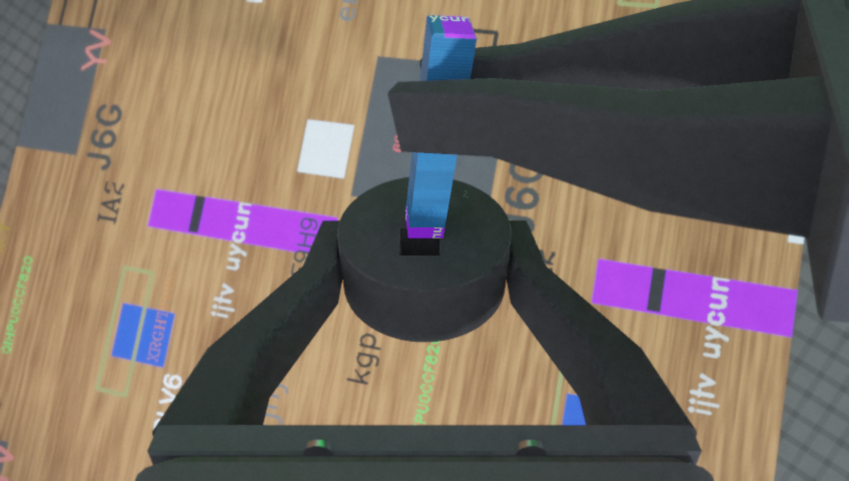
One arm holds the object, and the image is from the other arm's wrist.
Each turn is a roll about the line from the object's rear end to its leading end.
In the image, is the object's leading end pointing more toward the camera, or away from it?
away

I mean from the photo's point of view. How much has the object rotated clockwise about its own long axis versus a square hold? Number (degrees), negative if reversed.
-28

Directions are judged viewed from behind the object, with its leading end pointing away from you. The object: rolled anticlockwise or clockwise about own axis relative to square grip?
anticlockwise
